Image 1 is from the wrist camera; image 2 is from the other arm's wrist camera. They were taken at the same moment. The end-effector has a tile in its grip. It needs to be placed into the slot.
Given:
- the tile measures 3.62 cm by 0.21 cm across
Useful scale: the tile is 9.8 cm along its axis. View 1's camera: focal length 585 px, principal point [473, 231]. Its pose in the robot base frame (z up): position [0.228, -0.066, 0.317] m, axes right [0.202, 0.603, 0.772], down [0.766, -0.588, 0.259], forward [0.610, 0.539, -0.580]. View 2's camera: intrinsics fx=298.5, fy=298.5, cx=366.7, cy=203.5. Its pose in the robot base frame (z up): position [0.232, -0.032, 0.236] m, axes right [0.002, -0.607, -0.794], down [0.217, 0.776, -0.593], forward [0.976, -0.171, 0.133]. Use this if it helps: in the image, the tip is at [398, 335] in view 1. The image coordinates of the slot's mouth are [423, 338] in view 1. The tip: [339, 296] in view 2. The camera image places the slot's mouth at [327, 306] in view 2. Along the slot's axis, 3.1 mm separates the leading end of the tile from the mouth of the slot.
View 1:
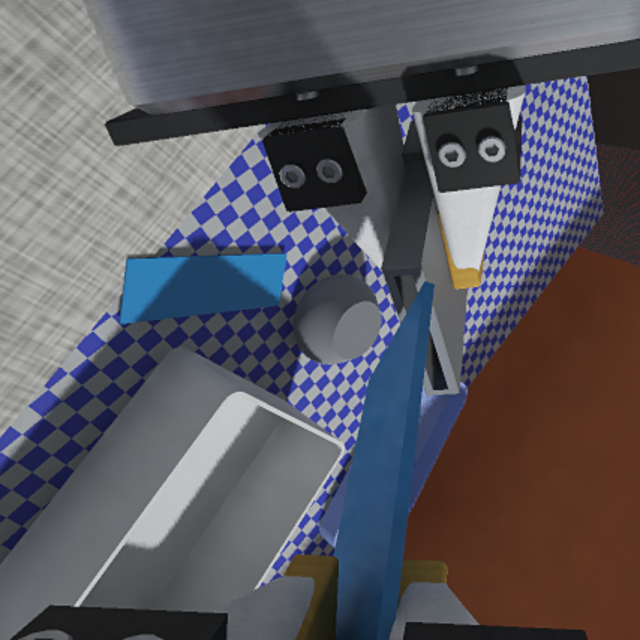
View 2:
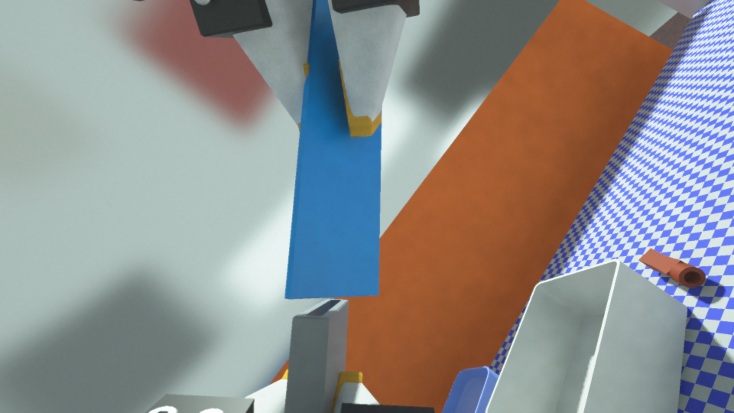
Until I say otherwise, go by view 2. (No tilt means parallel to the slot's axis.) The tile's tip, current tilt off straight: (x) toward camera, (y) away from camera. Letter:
x

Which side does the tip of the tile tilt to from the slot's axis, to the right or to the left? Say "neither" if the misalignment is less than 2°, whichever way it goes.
neither
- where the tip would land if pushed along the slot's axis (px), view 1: [401, 324]

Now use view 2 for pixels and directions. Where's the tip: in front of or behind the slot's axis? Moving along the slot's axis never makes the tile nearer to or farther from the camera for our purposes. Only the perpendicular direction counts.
in front

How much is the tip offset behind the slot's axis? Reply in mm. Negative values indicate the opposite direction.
-5
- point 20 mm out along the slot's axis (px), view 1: [411, 417]

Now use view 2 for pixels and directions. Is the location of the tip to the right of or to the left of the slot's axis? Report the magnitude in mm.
right, 3 mm

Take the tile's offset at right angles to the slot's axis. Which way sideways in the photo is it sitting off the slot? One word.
right
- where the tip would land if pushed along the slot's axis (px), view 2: [338, 308]
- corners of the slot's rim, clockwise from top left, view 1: [393, 276], [412, 274], [448, 389], [433, 390]
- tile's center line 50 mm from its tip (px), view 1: [354, 602]

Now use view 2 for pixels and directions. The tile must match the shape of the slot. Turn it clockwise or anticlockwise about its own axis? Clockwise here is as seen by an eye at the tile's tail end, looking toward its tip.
anticlockwise
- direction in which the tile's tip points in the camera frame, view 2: [-0.03, 0.97, -0.24]
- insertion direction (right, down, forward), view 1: [0.05, -0.63, 0.78]

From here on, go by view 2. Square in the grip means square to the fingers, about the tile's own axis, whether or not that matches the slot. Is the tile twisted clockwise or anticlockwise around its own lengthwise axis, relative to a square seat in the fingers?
clockwise
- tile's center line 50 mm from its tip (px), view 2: [347, 132]

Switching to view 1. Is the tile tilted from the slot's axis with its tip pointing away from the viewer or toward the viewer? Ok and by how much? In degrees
toward, 1°

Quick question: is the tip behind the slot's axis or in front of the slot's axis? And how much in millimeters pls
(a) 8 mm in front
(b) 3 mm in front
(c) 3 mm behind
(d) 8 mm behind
b

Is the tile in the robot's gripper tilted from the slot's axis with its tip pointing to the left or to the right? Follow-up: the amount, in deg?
left, 1°
